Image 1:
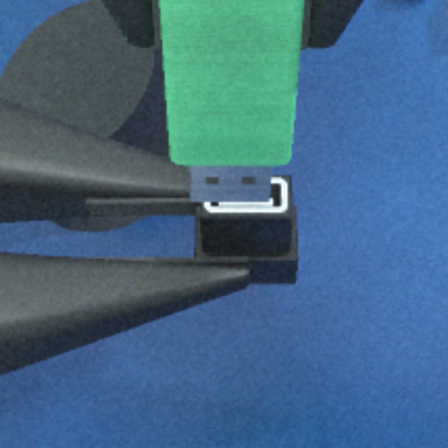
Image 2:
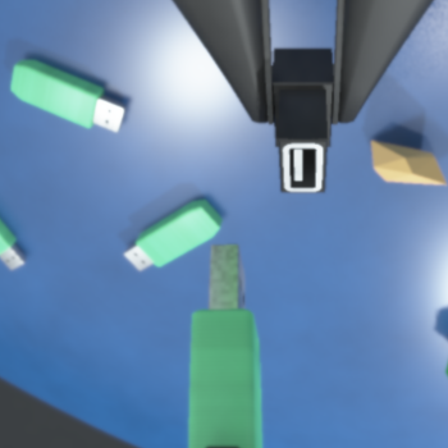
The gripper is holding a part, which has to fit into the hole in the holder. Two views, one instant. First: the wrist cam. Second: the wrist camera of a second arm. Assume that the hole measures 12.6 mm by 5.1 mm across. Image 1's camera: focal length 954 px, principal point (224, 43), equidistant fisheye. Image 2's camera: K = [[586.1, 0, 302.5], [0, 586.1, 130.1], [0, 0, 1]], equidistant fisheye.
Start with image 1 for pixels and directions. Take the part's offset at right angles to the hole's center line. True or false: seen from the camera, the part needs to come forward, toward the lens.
False
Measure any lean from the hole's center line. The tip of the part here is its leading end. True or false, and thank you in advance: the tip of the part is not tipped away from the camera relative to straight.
True
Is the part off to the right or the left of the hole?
It's off to the left.
